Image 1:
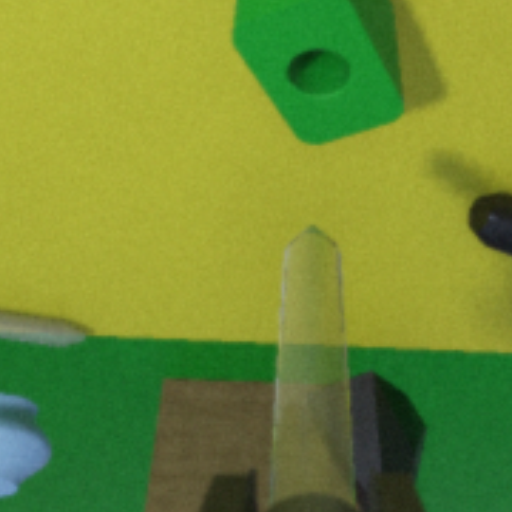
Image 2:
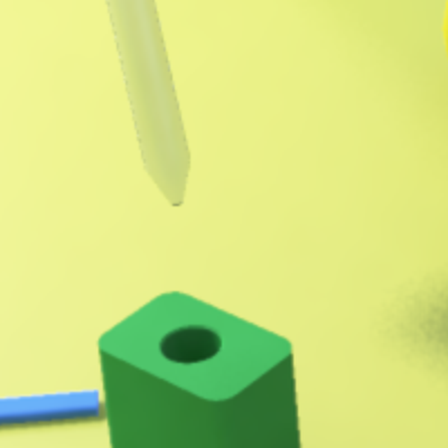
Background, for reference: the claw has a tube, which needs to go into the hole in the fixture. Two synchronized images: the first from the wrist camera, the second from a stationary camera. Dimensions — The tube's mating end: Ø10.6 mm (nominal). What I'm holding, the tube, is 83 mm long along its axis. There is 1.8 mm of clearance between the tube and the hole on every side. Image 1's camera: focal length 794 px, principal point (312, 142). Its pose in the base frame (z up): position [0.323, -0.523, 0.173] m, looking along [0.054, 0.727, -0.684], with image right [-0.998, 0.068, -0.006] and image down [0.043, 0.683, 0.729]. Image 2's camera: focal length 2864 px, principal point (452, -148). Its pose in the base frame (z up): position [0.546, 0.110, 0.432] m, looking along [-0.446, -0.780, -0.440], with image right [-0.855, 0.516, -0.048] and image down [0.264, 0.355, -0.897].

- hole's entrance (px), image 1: (319, 74)
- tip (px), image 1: (312, 230)
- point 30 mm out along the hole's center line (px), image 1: (319, 174)
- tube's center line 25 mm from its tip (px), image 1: (312, 308)
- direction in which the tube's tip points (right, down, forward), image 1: [0.00, -0.42, 0.91]
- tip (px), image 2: (177, 204)
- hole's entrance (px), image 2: (191, 344)
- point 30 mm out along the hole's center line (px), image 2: (180, 236)
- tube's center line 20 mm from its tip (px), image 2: (157, 119)
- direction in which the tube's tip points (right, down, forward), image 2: [0.21, 0.97, 0.10]
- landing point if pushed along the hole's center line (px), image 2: (193, 354)
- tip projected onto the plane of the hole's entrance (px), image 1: (313, 87)
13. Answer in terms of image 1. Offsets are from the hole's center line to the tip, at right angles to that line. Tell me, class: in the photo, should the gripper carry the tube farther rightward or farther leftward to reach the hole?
It should carry it farther rightward.
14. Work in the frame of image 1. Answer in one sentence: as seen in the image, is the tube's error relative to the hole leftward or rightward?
Its error is leftward.
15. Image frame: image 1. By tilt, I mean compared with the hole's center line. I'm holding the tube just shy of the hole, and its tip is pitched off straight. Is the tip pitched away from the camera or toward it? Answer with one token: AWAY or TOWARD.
AWAY
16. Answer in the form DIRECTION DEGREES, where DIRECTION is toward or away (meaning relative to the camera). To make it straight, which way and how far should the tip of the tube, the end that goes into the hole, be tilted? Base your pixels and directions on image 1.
toward 21.9
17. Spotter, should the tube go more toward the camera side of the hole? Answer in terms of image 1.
Yes
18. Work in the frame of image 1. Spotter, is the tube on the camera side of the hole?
No
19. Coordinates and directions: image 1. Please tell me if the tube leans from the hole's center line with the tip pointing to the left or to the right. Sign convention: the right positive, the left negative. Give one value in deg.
-0.3
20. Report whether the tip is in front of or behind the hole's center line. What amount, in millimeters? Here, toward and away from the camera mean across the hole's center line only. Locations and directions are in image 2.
4.1 mm in front
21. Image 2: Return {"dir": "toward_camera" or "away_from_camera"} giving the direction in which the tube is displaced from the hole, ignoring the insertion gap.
{"dir": "toward_camera"}
